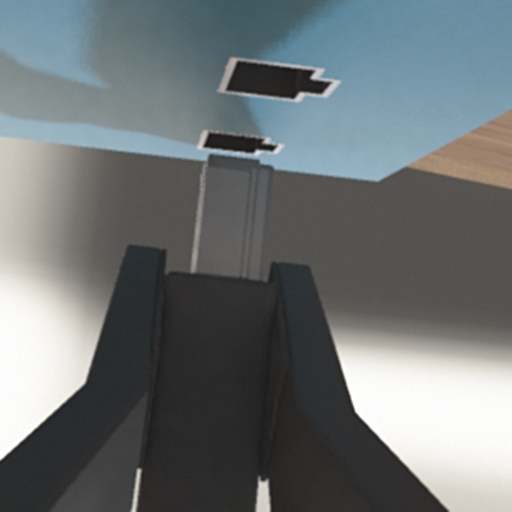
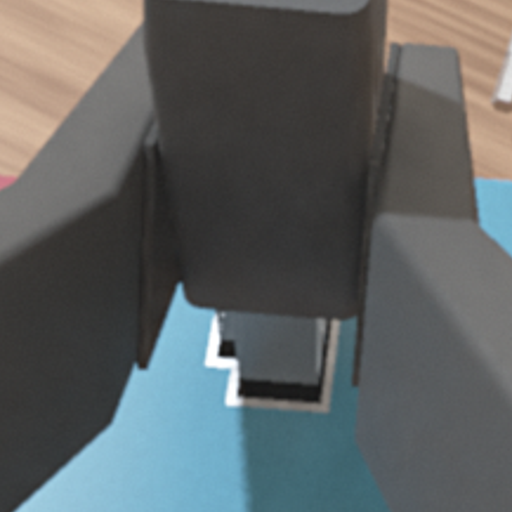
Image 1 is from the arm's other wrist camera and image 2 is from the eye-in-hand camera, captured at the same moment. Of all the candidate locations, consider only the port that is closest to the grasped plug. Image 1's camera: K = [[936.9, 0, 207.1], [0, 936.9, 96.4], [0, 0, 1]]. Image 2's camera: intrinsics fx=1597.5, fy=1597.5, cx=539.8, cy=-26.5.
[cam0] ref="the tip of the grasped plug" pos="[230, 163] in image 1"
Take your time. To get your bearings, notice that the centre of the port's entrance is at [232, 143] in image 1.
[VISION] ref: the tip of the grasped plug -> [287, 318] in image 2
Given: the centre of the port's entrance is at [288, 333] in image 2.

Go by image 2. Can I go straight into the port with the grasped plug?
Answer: Yes. It's lined up and straight, so guide it straight in.
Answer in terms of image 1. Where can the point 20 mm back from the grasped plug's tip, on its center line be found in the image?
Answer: [213, 317]
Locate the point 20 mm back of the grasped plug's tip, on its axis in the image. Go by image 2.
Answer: [282, 202]
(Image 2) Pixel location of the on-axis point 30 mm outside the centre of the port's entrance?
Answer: [278, 156]
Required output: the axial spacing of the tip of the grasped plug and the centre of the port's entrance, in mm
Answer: 2.6
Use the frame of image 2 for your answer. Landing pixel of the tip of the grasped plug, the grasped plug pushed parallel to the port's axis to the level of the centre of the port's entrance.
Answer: [288, 331]
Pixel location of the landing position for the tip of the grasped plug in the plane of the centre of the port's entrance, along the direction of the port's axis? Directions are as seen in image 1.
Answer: [232, 143]
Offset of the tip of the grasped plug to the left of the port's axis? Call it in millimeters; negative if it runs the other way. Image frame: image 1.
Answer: 0.0
